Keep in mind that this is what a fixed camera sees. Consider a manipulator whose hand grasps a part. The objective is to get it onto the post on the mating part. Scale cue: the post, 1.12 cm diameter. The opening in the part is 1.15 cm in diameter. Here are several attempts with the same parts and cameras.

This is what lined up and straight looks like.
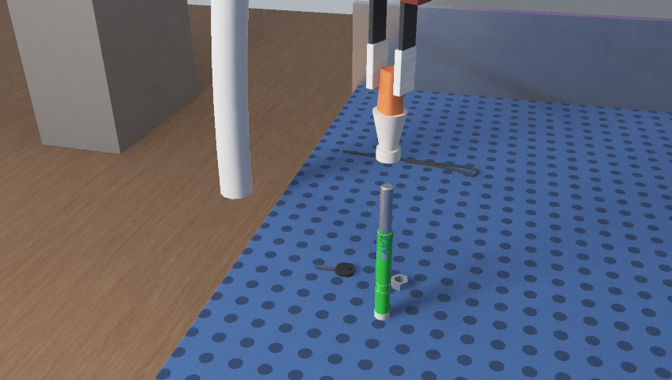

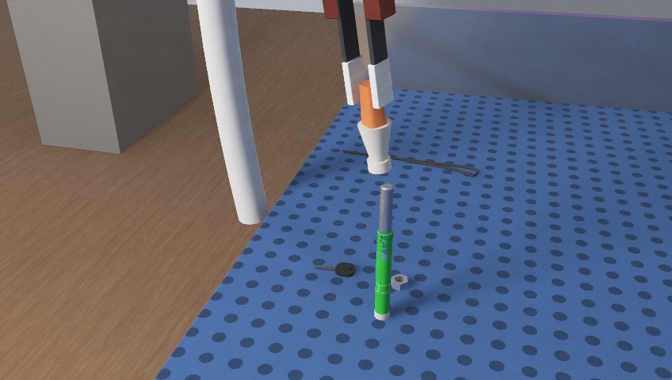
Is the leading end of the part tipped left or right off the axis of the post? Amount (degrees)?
8° right
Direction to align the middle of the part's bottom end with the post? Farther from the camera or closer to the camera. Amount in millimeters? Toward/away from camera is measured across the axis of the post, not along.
7.8 mm closer
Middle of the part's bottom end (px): (380, 169)
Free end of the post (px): (387, 185)
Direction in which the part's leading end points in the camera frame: [0.14, 0.87, 0.47]

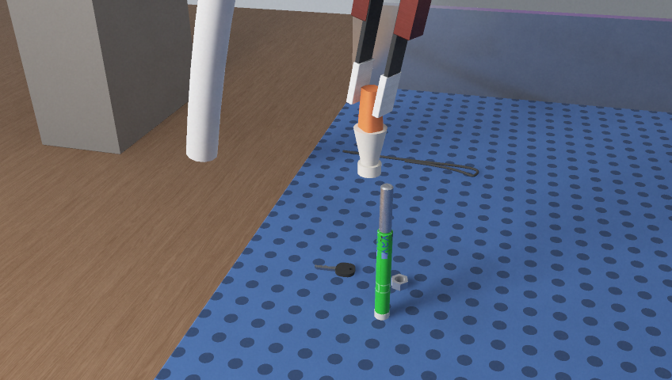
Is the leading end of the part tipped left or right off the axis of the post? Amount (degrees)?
0°
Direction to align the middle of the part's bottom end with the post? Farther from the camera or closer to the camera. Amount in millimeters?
11.7 mm closer
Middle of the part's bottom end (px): (369, 172)
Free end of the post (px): (387, 185)
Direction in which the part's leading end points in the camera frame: [0.00, 0.87, 0.49]
